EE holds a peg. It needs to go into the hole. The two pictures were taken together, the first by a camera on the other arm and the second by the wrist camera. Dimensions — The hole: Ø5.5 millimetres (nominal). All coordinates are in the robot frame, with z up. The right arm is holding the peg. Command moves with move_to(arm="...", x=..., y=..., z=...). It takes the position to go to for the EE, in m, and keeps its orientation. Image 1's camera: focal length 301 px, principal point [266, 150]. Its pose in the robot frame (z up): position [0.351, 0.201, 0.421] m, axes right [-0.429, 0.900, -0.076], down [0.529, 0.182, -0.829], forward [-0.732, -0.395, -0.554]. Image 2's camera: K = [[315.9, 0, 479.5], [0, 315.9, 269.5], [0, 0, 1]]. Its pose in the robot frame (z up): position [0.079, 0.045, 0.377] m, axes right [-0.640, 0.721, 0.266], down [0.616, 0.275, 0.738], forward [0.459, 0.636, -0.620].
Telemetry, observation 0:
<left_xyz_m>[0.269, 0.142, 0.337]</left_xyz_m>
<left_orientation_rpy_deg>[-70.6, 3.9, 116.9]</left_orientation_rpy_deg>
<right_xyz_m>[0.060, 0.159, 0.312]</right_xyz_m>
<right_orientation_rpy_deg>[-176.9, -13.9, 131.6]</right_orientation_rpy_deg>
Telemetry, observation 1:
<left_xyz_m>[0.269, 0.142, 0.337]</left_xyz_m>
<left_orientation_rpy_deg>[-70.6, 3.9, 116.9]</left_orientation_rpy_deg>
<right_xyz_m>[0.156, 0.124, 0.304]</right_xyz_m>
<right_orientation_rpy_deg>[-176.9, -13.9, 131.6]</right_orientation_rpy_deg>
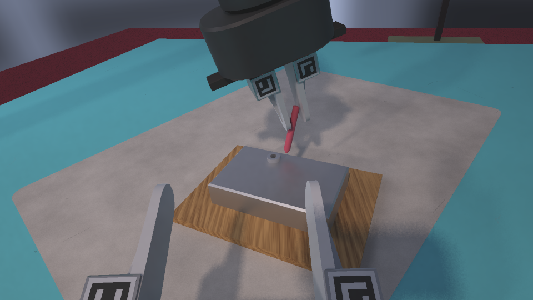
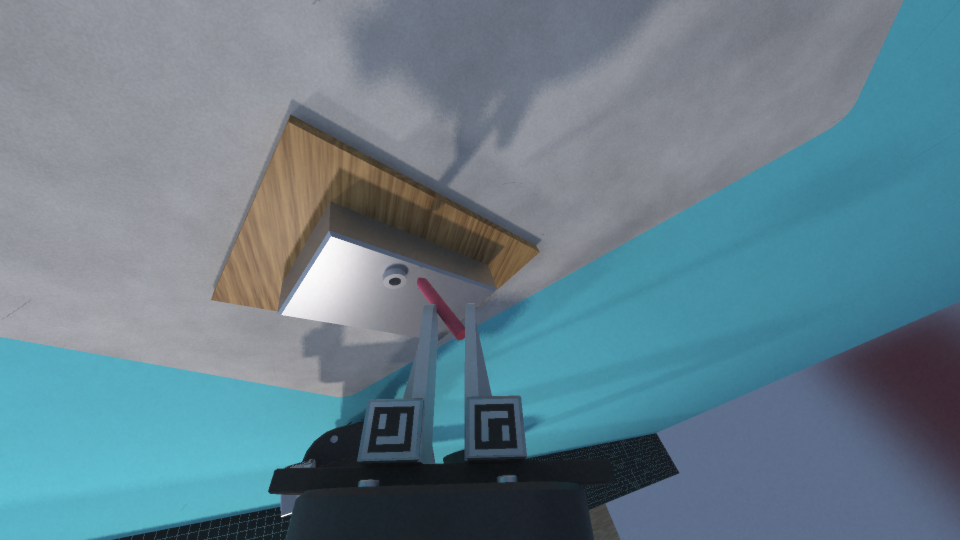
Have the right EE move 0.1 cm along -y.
move_to(arm="right", x=0.156, y=0.123, z=0.304)
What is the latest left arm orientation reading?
[-70.6, 3.9, 116.9]
